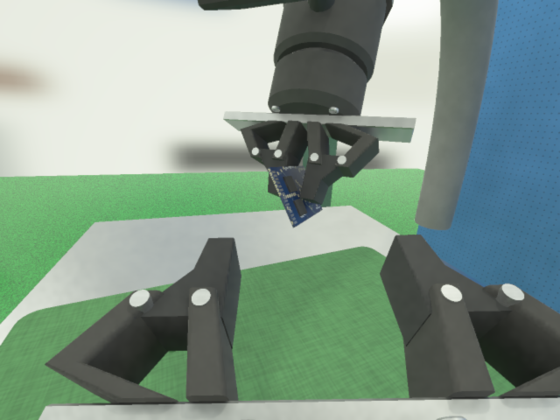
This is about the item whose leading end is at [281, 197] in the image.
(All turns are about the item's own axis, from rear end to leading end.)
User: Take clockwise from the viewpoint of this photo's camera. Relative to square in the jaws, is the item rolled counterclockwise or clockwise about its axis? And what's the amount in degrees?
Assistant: Counterclockwise, 31 degrees
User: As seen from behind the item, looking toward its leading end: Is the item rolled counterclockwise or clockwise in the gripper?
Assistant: Clockwise
